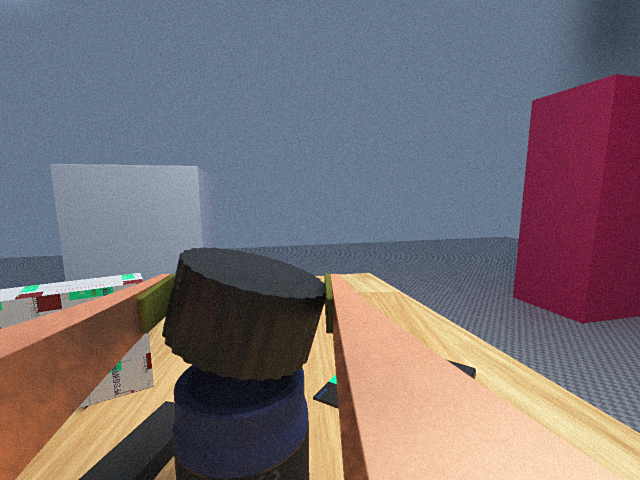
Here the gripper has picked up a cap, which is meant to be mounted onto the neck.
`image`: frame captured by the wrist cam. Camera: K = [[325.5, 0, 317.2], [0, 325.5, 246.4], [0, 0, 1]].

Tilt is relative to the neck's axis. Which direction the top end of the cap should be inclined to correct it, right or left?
It should be inclined to the left.
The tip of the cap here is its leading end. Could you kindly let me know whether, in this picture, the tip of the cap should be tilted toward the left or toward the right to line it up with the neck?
The tip should be tilted toward the right.
